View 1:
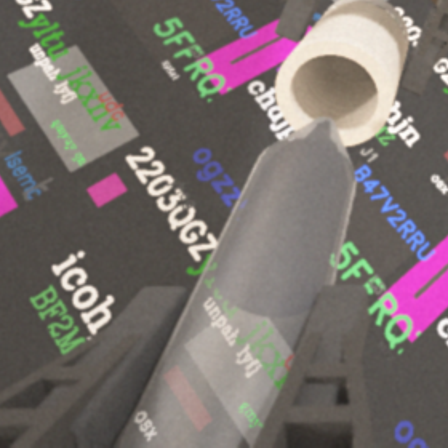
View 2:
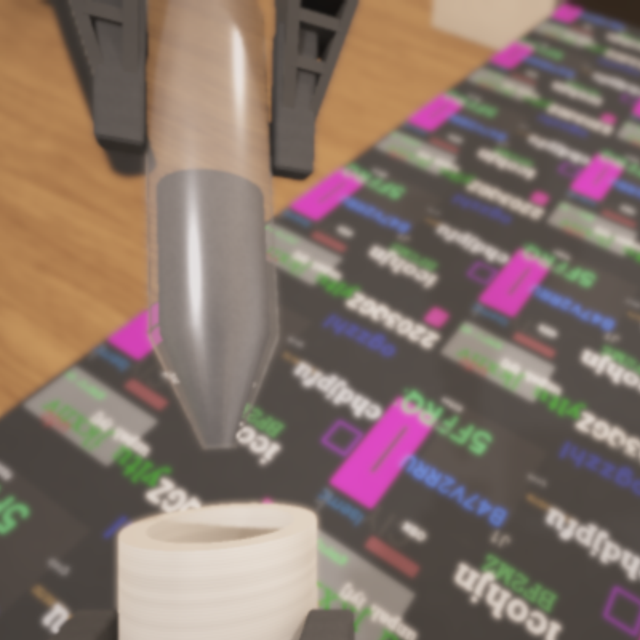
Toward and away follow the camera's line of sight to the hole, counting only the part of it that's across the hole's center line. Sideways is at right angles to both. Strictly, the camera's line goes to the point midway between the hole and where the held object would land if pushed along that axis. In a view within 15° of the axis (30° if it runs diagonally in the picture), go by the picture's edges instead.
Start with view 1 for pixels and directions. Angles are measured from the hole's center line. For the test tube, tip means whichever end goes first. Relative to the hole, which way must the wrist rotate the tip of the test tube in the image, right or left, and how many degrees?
Right, 4 degrees
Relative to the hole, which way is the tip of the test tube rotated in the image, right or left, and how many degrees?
Left, 4 degrees
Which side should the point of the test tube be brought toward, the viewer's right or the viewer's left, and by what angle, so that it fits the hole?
The viewer's right, 4°
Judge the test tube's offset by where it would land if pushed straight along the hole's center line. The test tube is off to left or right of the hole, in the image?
Right
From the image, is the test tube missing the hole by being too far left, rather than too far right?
No
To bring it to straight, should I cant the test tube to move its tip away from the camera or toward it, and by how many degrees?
Tip away from the camera, 7°
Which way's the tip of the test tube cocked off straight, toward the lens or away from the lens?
Toward
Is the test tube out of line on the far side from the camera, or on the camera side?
On the far side from the camera, 1.8 mm.
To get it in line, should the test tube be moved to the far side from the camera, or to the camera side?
To the camera side, 1.8 mm.
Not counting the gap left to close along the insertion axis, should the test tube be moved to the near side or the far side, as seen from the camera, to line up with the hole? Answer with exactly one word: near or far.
near
